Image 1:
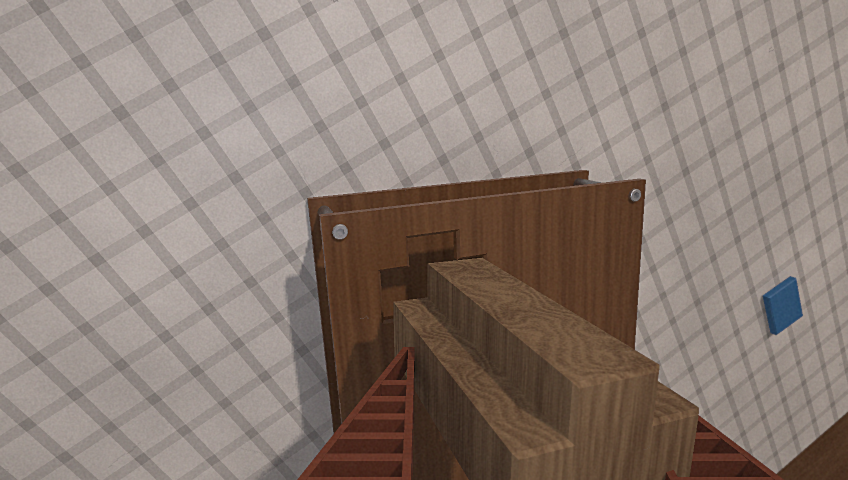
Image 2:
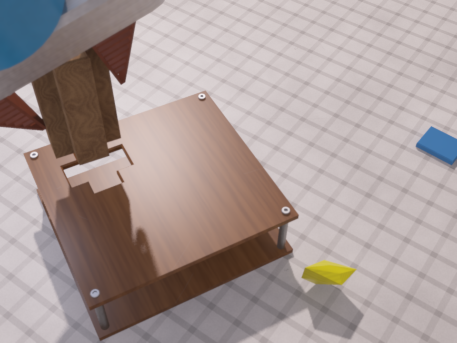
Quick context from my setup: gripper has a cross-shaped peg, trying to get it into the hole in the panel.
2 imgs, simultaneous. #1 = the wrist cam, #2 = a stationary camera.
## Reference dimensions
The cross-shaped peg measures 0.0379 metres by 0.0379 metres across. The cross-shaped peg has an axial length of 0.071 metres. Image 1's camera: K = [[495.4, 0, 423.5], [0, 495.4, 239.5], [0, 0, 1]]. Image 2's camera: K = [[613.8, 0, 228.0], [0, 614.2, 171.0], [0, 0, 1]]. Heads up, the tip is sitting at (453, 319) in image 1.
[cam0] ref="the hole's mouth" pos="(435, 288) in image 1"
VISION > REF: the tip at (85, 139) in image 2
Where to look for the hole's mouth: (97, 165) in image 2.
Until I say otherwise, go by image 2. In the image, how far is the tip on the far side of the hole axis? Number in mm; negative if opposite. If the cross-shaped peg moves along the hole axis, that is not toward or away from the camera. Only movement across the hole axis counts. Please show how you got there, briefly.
Image 2: tip at (85, 139), hole at (97, 165)
Image 1: tip at (453, 319), hole at (435, 288)
Let g be the gap along the axis, d the offset away from image 2's camera, and s the offset to the right in image 2
s ≈ -3.4 mm
In image 2 it looks 16.0 mm out along the axis: 0.67 g + 0.74 d = 16.0
In image 1 it looks 10.4 mm out along the axis: 0.47 g - 0.55 d + 0.7 s = 10.4
Solving: g = 25.5 mm, d = -1.5 mm
Answer: -1.5

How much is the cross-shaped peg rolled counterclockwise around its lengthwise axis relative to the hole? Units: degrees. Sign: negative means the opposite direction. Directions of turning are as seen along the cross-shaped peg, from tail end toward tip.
-3

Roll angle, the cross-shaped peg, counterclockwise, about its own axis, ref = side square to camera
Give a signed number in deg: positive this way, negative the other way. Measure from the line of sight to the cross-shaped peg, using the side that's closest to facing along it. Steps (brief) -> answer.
Across its tip, its midline runs from (53, 149) to (115, 129)
Square to the camera, that would run from (53, 146) to (116, 132)
So it's rolled about 7° counterclockwise
Answer: 7
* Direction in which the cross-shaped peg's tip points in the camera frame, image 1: [-0.32, -0.23, 0.92]
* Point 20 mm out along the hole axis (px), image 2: (91, 142)
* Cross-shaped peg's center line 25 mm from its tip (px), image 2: (77, 107)
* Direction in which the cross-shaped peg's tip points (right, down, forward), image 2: [-0.01, 0.65, 0.76]
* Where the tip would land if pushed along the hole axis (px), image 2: (92, 168)
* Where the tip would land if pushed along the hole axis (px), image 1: (425, 292)

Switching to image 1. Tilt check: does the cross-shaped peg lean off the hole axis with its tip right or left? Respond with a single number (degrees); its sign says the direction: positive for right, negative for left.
0
